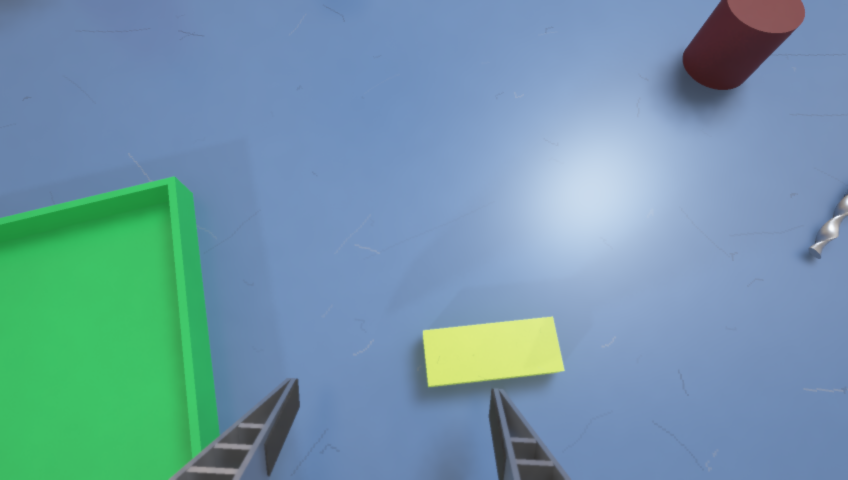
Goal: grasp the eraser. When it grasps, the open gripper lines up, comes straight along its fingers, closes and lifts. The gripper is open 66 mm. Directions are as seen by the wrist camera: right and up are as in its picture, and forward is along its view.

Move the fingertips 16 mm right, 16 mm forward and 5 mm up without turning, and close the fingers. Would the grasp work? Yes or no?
No

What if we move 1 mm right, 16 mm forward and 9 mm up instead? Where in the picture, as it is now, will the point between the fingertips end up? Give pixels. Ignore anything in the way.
(400, 359)
